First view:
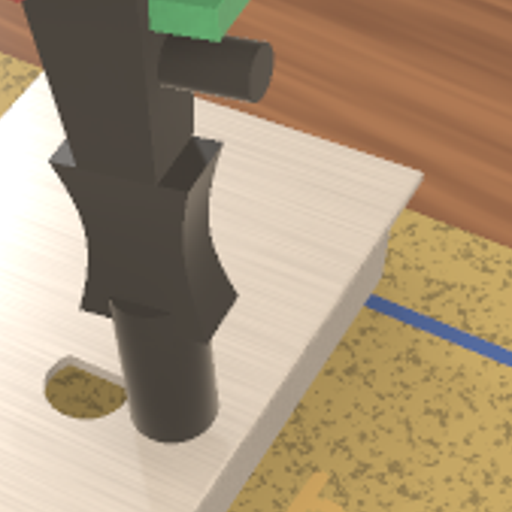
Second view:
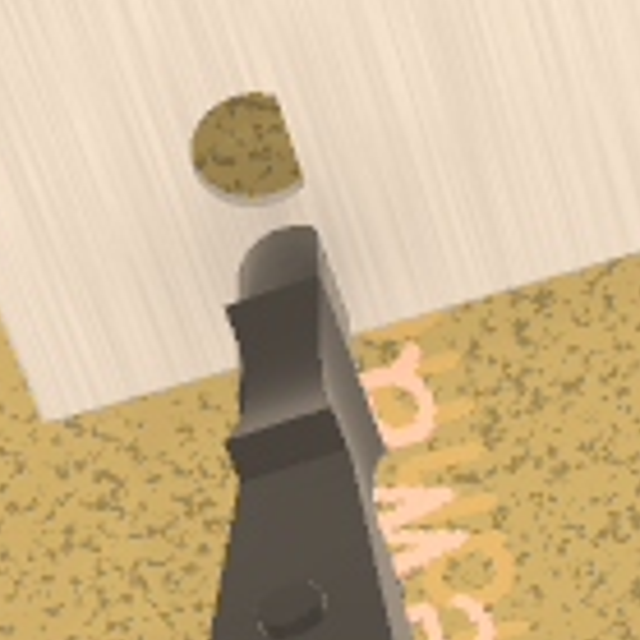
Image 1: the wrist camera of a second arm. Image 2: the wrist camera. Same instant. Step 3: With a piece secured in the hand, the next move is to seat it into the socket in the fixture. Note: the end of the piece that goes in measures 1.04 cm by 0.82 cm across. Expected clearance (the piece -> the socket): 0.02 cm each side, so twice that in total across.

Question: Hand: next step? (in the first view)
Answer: Swing the piece's back end 6° to the right and 3° toward the viewer, pivoting on its tip. Twist it 2° clockwise, as seen from its back end. Shift the piece 10 mm to the left and 6 mm away from the viewer. Then guide it straight in.
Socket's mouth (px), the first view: (87,384)
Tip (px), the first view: (174,411)
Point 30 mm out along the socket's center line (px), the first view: (77,203)
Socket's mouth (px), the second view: (254,150)
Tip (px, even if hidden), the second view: (298,280)
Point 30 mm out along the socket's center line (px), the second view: (279,350)
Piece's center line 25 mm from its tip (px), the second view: (308,423)
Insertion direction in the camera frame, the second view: [-0.05, -0.40, 0.91]
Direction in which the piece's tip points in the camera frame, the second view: [0.00, -0.30, 0.96]
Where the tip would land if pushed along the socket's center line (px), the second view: (297,268)
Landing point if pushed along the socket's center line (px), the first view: (174,421)
